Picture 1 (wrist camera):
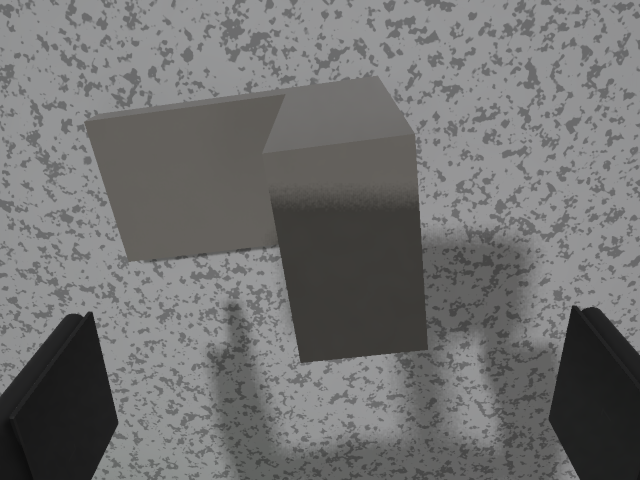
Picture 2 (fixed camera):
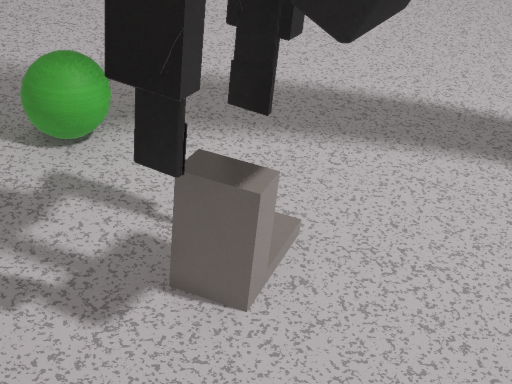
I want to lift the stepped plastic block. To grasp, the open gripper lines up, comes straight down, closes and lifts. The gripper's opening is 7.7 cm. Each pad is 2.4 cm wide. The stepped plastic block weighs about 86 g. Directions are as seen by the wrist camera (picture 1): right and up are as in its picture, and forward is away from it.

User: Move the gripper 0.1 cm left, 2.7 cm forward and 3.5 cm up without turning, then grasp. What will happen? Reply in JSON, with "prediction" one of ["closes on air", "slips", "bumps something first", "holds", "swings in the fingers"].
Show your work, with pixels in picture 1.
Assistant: Open fingertips: (151, 182) and (500, 177)
Their height above the table: 4.0 cm
Way in: clear.
The fingers overlap it by 2.7 cm from their tips.
Width at the pads: 2.7 cm
Once gripped, the pads press on it head-on.
Weight: about 86 g
Center of mass: (305, 190), 1.2 cm horizontally from the middle of where it's gripped
The pads can hold that.
Answer: {"prediction": "holds"}

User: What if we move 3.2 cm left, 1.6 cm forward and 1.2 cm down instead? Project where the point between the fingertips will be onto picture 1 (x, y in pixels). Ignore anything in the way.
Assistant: (171, 407)

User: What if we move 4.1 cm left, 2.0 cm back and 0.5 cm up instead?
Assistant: (24, 367)

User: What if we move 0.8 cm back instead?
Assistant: (332, 380)

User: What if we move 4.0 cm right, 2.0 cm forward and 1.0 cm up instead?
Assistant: (521, 297)

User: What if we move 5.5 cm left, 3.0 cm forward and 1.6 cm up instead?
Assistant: (86, 264)

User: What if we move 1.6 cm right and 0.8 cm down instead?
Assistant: (427, 414)

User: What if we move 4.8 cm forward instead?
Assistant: (327, 323)
